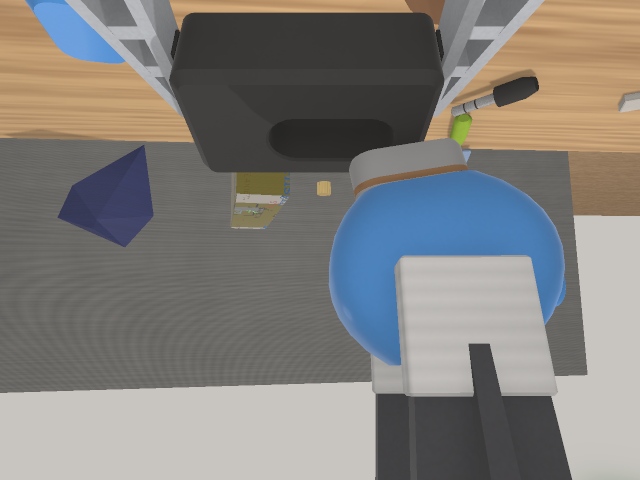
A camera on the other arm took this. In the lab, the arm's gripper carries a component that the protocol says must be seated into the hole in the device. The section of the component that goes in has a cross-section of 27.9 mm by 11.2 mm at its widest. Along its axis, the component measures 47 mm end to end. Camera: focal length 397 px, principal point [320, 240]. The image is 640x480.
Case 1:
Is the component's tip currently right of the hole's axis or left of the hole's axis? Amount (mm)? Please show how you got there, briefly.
Tip at [403, 155], hole at [331, 141]
Gap along the axis ≈ 3.9 mm
Pushed straight in, it lands at [402, 142]
Its miss has a component of 70.5 px right
Scale that way ≈ 4.06 px/mm
Offset = 70.5 / 4.06 = 17.4 mm
Answer: 17.4 mm right
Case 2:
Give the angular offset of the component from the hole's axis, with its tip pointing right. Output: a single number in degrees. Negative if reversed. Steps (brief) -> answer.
Tip at [403, 155]
20 mm back along its center line: [424, 231]
If it were straight, that would be at [411, 227]
The difference has a component of 14.0 px right
At about 4.52 px/mm, that's 14.0 / 4.52 = 3.1 mm
Its tail end leans asin(3.1 / 20) = 9° that way, so its tip points left
Answer: -9
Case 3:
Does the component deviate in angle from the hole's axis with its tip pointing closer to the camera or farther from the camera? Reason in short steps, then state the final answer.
If it were straight, the component would be seen about 53° from end-on
It's seen about 64° from end-on
Its tail end leans 64 - 53 = 11° farther from the camera, so its tip points closer to the camera
Answer: Closer
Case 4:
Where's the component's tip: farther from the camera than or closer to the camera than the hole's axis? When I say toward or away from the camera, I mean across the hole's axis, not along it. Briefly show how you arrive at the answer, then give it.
Tip at [403, 155], hole at [331, 141]
Gap along the axis ≈ 3.9 mm
Pushed straight in, it lands at [402, 142]
Its miss has a component of 7.9 px farther from the camera
Scale that way ≈ 2.64 px/mm
Offset = 7.9 / 2.64 = 3.0 mm
Answer: Farther
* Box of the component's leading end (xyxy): [350, 138, 456, 171]
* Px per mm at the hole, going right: 4.0
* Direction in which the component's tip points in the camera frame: [-0.18, -0.94, 0.30]
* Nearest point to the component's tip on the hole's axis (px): [331, 154]
